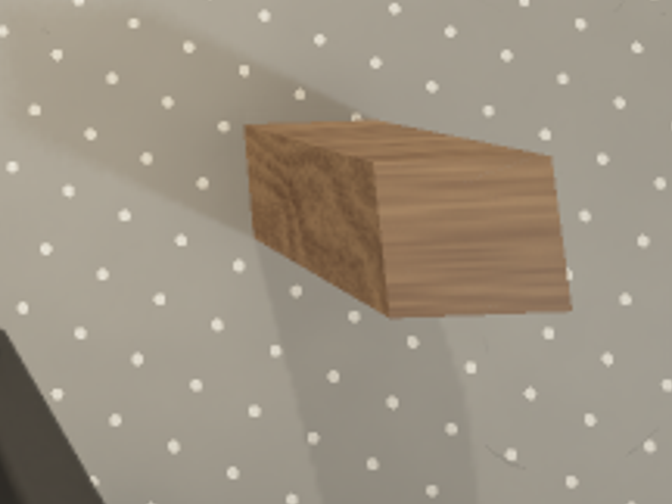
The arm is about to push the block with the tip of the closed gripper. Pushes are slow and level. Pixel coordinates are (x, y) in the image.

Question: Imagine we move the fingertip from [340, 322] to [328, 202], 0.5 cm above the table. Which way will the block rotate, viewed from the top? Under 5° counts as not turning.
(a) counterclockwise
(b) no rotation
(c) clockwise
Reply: b
